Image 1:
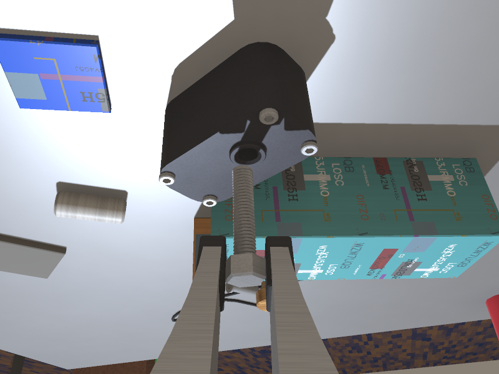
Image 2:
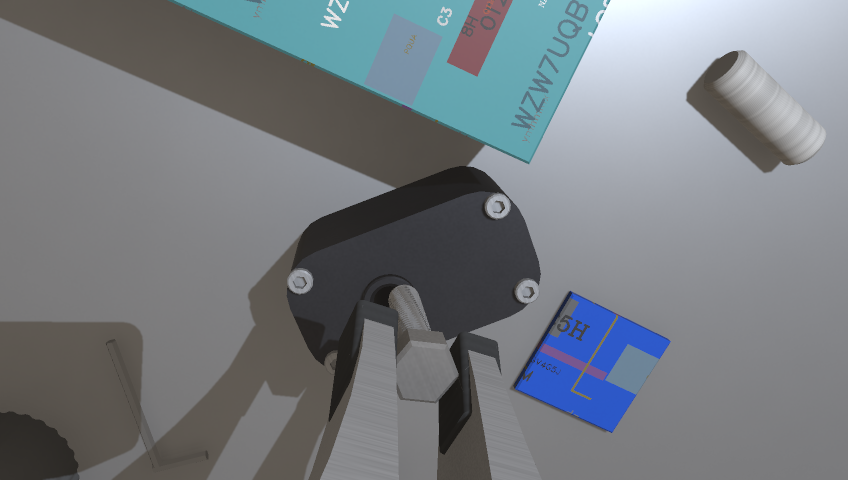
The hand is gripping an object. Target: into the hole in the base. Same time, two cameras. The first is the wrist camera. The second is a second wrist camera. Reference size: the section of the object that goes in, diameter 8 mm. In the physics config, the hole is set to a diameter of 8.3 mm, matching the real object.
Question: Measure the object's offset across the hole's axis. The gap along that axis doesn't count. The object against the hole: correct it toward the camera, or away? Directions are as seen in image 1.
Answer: toward the camera
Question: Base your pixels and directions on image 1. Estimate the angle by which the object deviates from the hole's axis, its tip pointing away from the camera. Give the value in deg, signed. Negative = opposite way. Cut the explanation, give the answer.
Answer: -2
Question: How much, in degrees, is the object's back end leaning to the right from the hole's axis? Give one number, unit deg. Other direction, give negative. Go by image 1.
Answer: -1
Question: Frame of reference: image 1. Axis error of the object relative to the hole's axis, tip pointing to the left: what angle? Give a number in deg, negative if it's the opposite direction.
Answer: -1
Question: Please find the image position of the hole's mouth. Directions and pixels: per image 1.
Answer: (247, 156)
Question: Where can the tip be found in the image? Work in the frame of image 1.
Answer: (242, 170)
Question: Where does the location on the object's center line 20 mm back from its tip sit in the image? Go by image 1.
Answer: (243, 216)
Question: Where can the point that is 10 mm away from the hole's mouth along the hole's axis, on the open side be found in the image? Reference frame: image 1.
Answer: (249, 178)
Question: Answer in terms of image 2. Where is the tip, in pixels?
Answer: (403, 298)
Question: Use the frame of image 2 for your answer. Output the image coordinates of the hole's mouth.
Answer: (390, 302)
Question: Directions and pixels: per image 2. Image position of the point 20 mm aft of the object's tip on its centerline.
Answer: (411, 328)
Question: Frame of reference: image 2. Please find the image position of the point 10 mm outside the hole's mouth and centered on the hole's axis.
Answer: (391, 317)
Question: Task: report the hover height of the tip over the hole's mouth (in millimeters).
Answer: 3.9
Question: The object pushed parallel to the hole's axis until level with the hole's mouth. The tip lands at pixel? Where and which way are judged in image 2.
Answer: (402, 293)
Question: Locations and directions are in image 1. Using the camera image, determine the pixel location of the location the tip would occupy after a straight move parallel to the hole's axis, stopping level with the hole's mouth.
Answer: (242, 162)
